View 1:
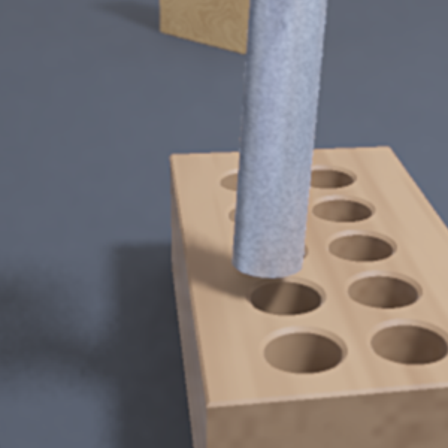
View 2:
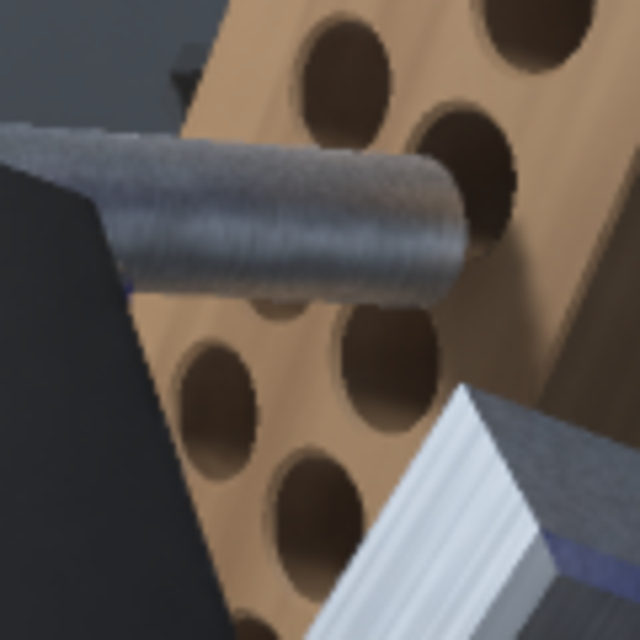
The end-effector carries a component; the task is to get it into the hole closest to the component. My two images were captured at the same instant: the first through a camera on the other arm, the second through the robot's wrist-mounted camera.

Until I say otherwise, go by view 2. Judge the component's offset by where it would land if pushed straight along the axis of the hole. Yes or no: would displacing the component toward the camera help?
No
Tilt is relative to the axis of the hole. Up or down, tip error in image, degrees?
Up 3°
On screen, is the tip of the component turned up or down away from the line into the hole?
up
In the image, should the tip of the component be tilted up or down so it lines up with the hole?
down
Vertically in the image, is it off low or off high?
Low
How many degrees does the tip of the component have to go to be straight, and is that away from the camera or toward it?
6°, away from the camera
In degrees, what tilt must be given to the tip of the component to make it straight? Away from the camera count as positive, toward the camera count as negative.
+6°
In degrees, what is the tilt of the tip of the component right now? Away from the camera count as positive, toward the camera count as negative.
-6°
